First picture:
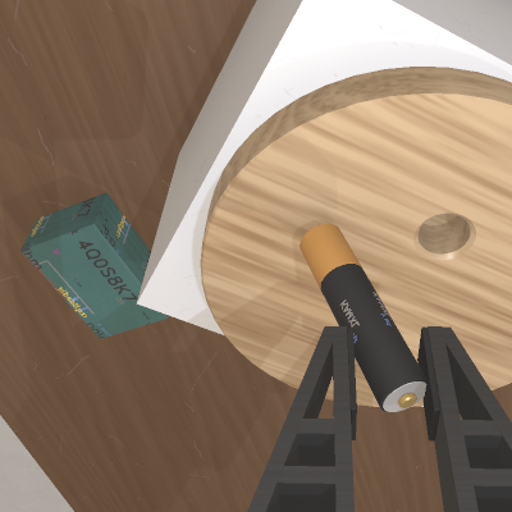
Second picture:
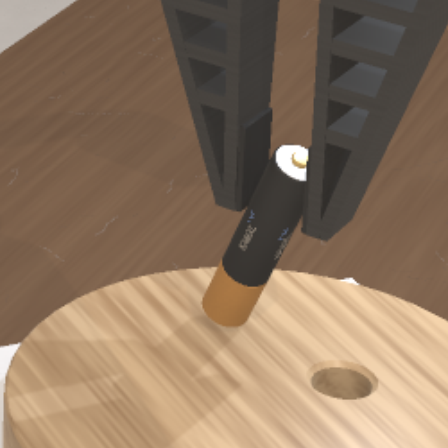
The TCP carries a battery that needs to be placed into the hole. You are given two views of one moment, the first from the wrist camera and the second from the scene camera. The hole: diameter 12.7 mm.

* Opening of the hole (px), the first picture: [444, 237]
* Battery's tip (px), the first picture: [319, 238]
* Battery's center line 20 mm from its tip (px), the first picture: [354, 302]
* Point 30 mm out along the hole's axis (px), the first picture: [470, 331]
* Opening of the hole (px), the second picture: [342, 379]
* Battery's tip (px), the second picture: [225, 309]
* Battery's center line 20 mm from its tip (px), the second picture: [257, 245]
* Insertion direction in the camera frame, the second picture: [-0.10, 0.83, 0.56]
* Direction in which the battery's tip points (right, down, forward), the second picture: [-0.34, 0.59, 0.73]
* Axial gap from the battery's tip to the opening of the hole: 3.6 mm
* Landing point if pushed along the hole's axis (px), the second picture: [223, 324]
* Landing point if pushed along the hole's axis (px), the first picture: [319, 229]

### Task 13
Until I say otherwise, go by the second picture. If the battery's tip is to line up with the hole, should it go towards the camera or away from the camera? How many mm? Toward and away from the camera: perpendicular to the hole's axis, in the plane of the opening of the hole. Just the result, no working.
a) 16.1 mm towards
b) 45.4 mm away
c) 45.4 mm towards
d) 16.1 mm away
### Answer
a

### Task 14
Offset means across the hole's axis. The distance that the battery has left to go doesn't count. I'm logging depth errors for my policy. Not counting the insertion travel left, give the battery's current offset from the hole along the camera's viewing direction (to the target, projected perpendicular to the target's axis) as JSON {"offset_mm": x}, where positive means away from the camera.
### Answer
{"offset_mm": 16.1}

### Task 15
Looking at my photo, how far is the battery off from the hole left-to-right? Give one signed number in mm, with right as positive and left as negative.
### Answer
-25.9 mm

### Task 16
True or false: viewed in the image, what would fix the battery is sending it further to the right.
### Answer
True

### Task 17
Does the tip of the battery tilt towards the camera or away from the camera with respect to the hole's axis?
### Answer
Away

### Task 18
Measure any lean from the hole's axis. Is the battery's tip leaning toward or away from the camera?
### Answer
It's leaning away from the camera.

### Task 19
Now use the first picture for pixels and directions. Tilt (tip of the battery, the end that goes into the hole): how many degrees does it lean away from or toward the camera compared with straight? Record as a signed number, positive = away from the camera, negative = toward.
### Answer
-10.6°

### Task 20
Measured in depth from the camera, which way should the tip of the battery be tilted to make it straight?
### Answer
Away from the camera
